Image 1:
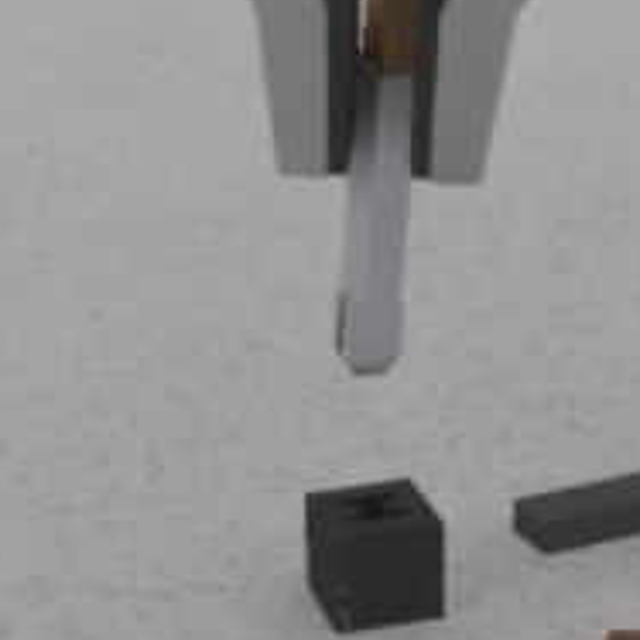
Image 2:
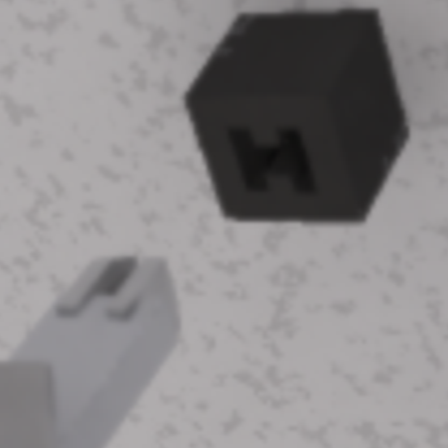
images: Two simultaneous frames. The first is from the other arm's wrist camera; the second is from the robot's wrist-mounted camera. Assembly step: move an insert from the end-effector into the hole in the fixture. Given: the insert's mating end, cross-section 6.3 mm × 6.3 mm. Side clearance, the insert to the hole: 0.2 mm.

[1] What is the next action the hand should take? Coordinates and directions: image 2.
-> Tilt the insert's rear end 3° to the right and 4° further from the camera, pivoting on its leading end. Shift the insert 3.6 mm to the right and 2.4 mm nearer to the camera. Then guide it straight in.
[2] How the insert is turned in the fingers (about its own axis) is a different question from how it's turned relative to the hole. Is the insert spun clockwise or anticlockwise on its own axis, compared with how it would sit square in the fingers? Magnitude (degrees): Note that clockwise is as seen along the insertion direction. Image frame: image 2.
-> 22° anticlockwise
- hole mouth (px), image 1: [372, 507]
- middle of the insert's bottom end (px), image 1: [364, 370]
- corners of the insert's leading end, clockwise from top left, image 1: [343, 365], [375, 363], [384, 374], [352, 376]
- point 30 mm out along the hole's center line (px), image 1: [368, 263]
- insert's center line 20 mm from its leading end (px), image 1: [377, 201]
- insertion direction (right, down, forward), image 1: [0.11, 0.87, 0.47]
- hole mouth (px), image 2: [272, 161]
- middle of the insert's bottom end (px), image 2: [150, 275]
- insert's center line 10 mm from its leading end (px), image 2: [94, 350]
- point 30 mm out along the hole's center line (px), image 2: [124, 409]
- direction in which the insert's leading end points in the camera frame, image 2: [0.47, -0.56, 0.68]
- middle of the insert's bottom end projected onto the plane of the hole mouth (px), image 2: [225, 155]
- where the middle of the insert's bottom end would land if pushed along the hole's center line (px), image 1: [366, 492]
